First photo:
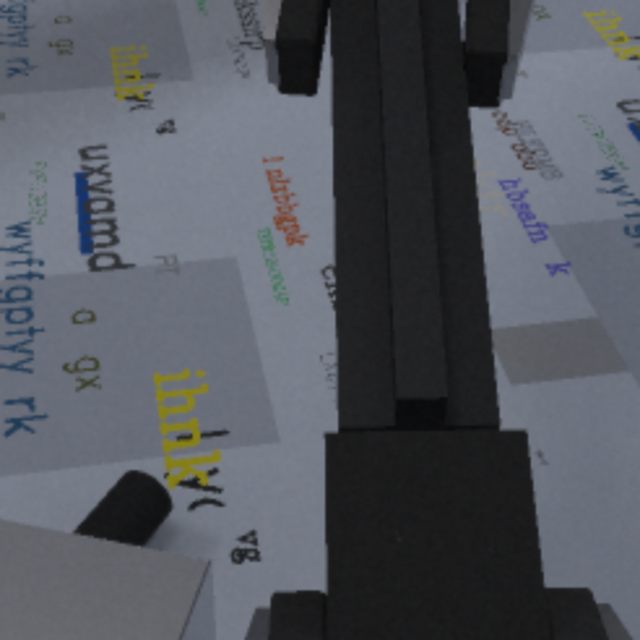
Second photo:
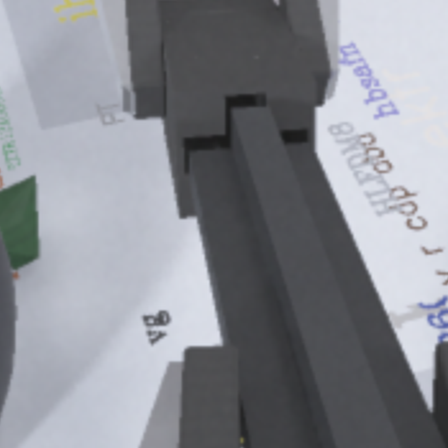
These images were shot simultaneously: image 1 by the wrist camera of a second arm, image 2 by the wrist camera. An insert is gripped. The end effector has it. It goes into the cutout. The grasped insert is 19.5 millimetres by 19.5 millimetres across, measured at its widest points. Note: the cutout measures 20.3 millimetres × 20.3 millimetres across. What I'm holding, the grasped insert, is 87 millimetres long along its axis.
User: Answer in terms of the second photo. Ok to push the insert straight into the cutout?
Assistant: Yes. It's lined up and straight, so guide it straight in.
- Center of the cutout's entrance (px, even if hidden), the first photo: (420, 475)
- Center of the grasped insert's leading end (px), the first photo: (418, 437)
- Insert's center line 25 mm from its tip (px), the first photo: (408, 269)
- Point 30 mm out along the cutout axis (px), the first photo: (408, 270)
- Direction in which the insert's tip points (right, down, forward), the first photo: [0.00, 0.84, -0.54]
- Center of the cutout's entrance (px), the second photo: (246, 151)
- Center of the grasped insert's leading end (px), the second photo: (250, 163)
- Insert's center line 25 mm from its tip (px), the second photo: (276, 243)
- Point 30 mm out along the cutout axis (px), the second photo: (276, 245)
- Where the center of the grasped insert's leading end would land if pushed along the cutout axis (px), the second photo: (246, 150)
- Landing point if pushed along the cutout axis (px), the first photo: (420, 474)
